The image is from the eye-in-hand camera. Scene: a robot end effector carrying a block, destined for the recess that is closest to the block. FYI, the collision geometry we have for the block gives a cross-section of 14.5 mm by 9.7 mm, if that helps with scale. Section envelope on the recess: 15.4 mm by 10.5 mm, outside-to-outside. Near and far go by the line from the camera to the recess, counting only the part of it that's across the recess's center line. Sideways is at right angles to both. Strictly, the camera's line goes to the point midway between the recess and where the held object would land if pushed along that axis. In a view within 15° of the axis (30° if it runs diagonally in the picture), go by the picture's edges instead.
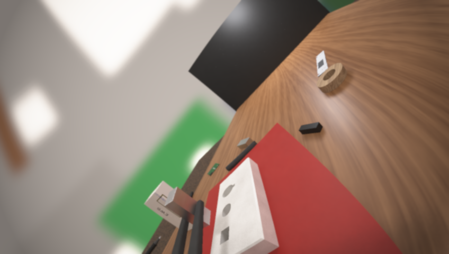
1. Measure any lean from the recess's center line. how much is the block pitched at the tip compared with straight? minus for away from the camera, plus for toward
-11°
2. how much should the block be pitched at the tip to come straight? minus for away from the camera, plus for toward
+11°
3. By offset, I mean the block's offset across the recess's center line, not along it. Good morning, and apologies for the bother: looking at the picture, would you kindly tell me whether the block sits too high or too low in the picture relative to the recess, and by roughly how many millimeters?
Too high, by 3 mm
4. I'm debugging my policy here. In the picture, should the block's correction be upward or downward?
Downward
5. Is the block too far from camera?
Yes
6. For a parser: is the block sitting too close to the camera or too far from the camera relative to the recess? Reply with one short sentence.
It is too far from the camera.
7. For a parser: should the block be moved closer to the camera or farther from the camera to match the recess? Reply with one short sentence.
It should be moved closer to the camera.
